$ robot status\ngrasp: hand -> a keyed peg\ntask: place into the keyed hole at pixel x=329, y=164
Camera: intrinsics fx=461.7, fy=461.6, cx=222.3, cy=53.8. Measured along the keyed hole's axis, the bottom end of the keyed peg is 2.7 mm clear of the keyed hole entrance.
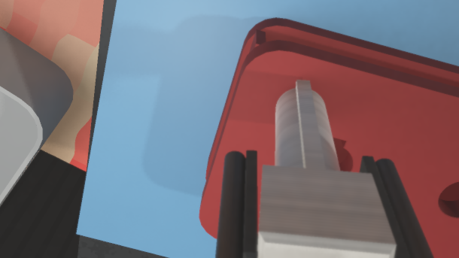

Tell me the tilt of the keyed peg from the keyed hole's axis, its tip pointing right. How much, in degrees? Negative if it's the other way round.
0.8
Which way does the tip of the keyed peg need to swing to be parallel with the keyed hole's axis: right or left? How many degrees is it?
0.8° left
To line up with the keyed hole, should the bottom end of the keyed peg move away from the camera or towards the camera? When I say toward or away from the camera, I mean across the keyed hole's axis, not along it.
away
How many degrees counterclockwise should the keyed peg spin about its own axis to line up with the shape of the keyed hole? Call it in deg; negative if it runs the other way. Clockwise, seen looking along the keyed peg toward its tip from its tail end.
-13.8
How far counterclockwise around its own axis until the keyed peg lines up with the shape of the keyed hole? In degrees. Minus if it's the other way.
-13.8
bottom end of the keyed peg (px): x=300, y=110
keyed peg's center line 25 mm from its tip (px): x=305, y=157
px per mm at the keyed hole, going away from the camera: 2.8
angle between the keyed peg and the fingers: 7.7°
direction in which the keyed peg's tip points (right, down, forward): [0.11, -0.31, 0.94]
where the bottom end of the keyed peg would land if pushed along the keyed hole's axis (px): x=299, y=105
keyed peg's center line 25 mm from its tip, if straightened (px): x=309, y=166
